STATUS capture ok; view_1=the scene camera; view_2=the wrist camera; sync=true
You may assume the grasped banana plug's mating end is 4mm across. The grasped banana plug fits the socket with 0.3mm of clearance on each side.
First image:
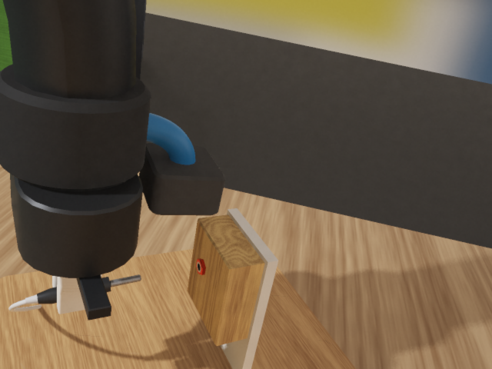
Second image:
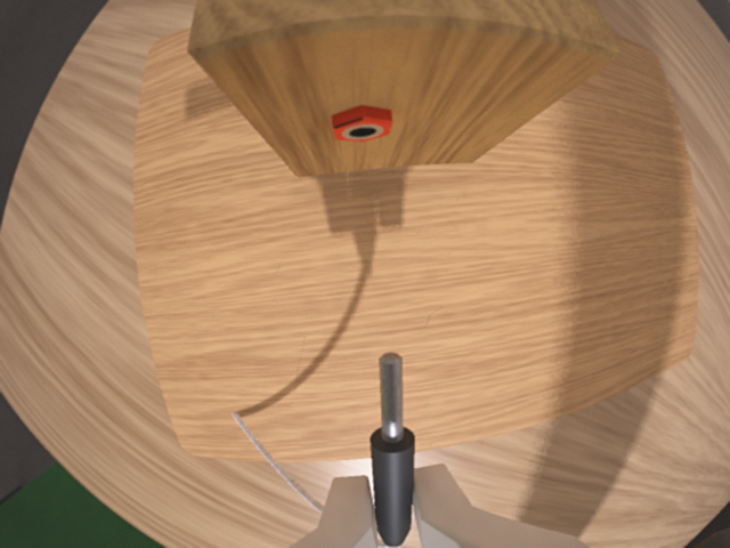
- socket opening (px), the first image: (198, 267)
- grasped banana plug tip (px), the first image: (140, 277)
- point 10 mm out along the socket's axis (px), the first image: (183, 269)
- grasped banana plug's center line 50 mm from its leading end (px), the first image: (50, 296)
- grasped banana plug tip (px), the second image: (390, 355)
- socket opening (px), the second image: (362, 132)
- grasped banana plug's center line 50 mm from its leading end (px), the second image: (393, 527)
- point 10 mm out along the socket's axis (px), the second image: (369, 190)
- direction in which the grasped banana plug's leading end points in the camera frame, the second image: [-0.05, -0.98, -0.17]
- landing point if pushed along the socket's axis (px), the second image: (366, 131)
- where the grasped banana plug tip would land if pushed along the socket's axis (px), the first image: (199, 267)
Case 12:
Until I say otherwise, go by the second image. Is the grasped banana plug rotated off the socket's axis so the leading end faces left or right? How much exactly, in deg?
right, 3.7 degrees
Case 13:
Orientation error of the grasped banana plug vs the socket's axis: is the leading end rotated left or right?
right
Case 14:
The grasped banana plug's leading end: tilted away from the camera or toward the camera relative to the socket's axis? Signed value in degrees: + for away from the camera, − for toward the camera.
-5.6
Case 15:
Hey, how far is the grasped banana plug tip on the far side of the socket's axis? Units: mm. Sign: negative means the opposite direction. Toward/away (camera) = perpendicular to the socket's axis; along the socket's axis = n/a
0.1
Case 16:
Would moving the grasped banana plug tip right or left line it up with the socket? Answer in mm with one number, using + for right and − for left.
-0.6
